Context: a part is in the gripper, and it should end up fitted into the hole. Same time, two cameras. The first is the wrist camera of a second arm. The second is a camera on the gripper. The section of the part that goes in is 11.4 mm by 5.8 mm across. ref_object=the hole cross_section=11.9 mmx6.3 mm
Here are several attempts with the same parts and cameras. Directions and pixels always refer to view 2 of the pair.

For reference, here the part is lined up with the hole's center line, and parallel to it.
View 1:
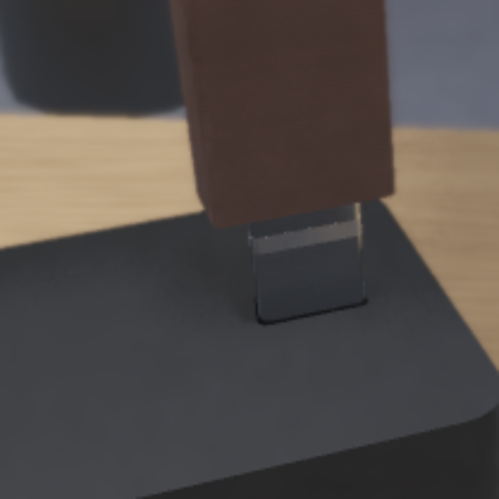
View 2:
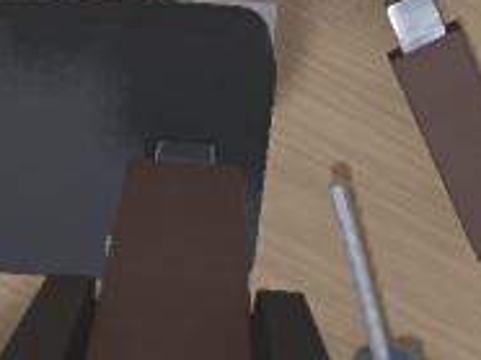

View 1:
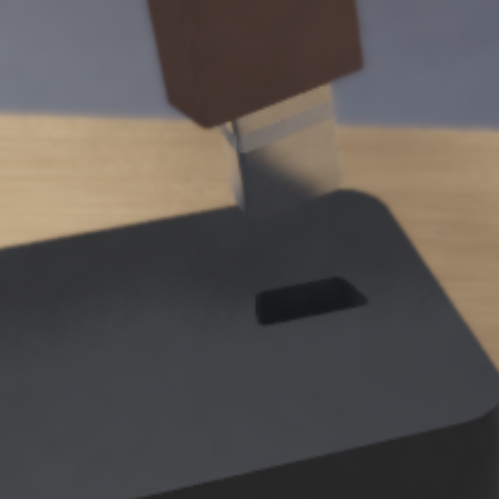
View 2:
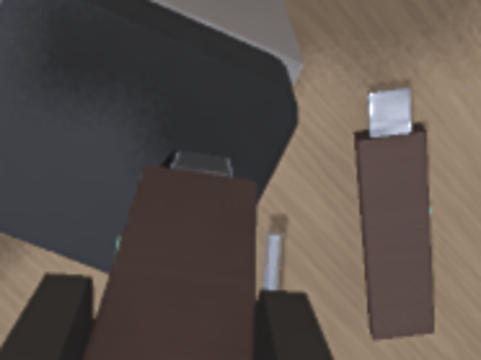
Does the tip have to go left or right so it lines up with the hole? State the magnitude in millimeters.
Left, 1.9 mm

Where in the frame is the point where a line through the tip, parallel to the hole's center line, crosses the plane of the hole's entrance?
(201, 149)

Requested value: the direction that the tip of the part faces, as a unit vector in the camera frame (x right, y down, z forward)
[0.07, -0.45, 0.89]

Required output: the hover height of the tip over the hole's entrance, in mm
9.6 mm

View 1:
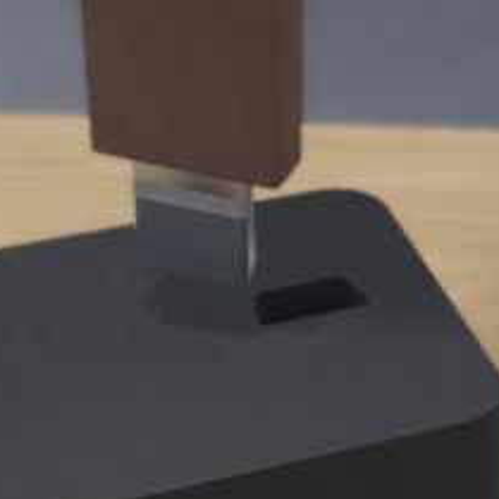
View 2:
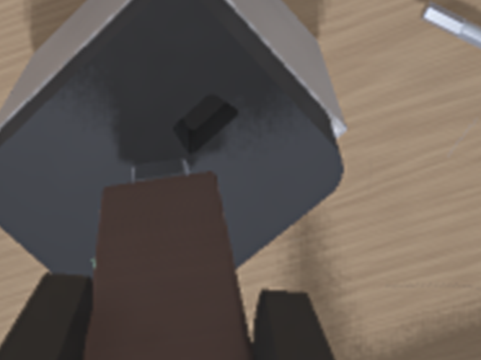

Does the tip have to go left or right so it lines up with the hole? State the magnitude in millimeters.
Right, 6.6 mm

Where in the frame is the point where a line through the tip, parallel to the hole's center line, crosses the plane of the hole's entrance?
(162, 162)

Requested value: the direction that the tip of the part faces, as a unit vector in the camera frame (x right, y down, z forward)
[-0.04, -0.43, 0.90]

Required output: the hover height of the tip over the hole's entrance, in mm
6.5 mm

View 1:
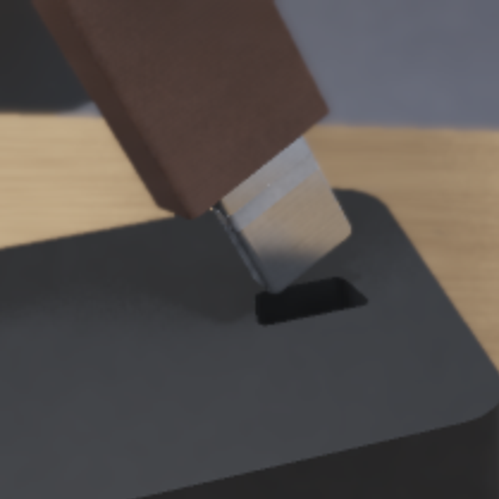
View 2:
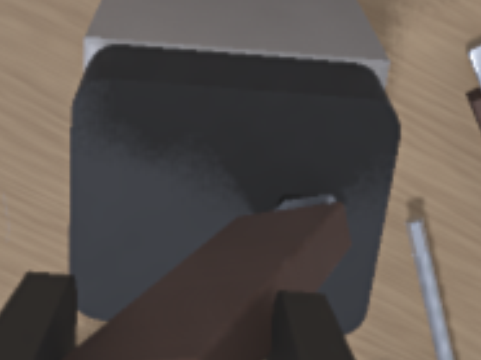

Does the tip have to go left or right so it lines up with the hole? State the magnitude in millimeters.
Left, 0.6 mm

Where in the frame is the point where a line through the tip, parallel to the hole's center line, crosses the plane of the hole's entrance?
(308, 203)

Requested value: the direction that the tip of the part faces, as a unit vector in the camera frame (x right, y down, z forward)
[0.37, -0.31, 0.88]

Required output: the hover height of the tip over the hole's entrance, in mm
4.0 mm

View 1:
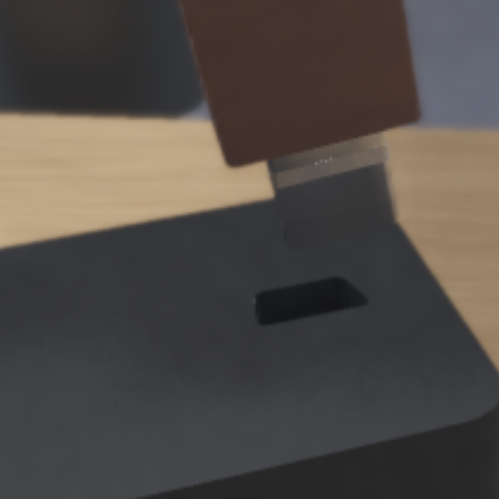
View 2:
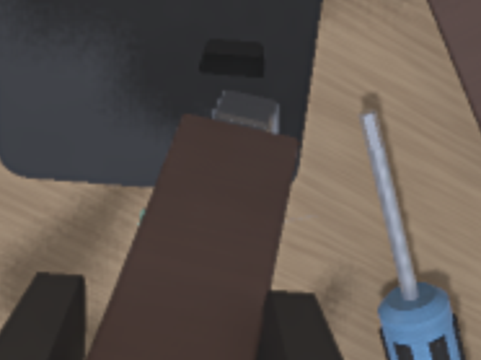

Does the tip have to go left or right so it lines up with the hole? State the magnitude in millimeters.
Left, 1.9 mm

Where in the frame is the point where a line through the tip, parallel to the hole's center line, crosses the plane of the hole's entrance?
(246, 86)

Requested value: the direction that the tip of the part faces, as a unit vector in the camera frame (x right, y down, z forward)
[0.19, -0.62, 0.76]

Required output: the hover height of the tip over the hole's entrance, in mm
11.5 mm
